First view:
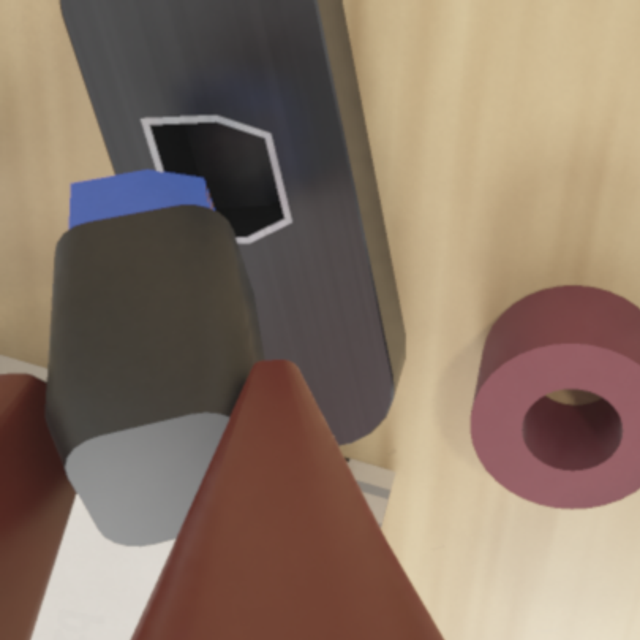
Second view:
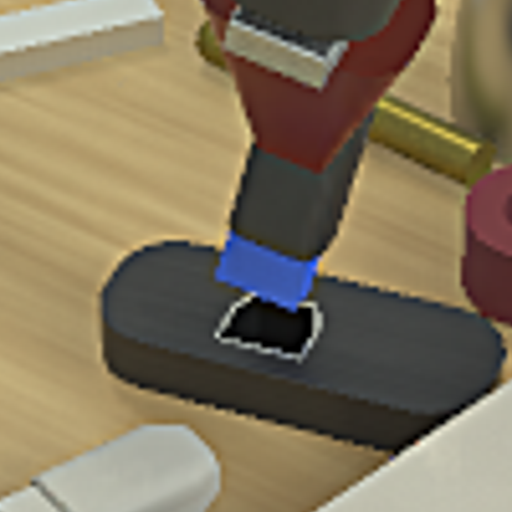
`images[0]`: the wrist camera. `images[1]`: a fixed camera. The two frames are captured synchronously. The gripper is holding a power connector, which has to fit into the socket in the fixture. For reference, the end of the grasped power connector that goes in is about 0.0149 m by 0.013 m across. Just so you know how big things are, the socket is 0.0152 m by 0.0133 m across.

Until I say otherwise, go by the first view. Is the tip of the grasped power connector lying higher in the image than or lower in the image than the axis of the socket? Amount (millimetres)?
0.3 mm lower
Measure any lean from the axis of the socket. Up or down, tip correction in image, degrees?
Down 9.5°
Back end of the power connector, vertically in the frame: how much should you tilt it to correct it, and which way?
9.5°, up
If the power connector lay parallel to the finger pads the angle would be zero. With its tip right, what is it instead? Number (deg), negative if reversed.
-18.0
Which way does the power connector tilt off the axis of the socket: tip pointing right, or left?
Left
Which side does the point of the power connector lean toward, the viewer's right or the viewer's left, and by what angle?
The viewer's left, 18.3°
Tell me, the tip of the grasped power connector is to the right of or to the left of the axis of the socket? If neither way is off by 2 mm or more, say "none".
Left
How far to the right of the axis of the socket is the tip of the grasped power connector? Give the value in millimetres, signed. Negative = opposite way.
-3.6
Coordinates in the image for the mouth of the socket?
(221, 181)
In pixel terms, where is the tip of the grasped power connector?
(156, 227)
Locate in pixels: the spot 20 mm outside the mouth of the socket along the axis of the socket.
(165, 253)
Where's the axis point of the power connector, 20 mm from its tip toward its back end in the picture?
(163, 334)
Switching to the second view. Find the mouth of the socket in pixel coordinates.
(272, 323)
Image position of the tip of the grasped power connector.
(266, 282)
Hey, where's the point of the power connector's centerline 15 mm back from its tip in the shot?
(289, 206)
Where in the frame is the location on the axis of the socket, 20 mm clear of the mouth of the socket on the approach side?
(272, 235)
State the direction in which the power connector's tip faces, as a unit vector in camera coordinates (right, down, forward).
[-0.28, 0.80, 0.53]
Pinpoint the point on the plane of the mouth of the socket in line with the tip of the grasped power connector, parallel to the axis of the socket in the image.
(266, 336)
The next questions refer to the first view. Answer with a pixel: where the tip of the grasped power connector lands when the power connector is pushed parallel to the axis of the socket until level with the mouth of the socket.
(192, 184)
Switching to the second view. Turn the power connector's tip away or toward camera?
away
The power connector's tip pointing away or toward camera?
toward
